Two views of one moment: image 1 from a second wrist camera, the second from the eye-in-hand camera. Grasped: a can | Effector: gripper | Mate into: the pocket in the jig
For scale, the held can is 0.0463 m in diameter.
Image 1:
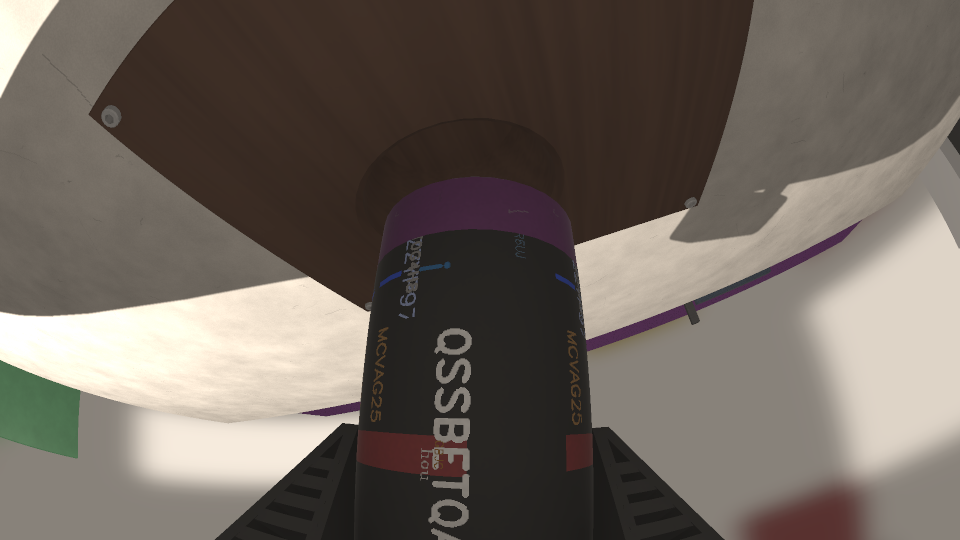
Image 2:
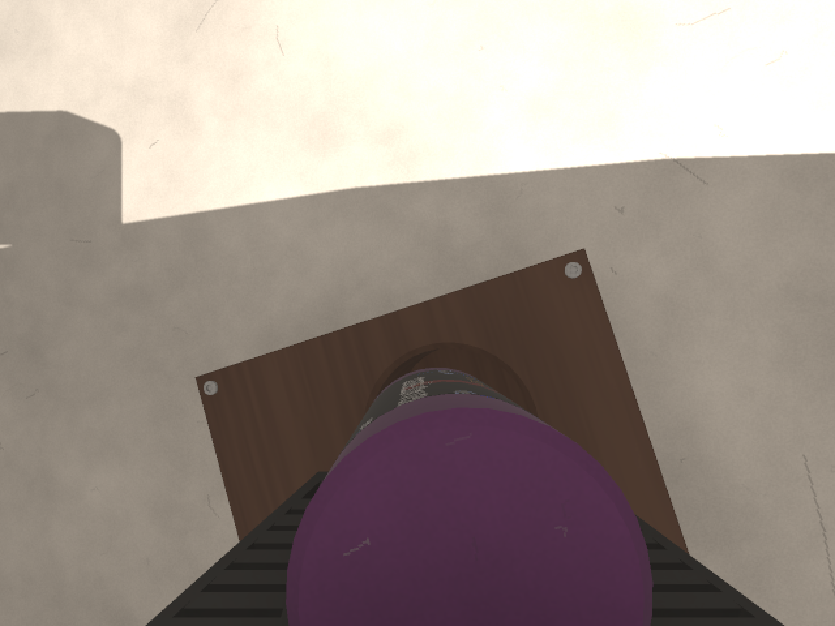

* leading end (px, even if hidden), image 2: [437, 443]
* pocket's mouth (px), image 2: [448, 431]

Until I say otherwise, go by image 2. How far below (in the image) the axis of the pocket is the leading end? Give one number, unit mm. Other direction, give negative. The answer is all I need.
2

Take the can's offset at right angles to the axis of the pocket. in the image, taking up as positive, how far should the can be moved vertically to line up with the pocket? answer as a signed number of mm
+2 mm

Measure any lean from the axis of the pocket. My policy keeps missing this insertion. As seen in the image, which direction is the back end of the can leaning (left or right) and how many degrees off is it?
Right, 12 degrees

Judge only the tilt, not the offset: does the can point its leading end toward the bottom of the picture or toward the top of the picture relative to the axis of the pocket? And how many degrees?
down, 1°
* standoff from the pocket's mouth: 11 mm
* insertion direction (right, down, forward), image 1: [-0.19, -0.87, 0.46]
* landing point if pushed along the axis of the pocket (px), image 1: [469, 200]
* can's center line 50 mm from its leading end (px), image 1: [475, 446]
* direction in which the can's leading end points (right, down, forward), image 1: [0.01, -0.89, 0.45]
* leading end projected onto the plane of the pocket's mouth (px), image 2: [443, 436]
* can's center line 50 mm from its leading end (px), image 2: [447, 491]
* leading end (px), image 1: [478, 234]
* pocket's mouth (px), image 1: [463, 205]
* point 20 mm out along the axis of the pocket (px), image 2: [438, 444]

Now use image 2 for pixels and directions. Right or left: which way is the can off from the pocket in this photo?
It's off to the left.
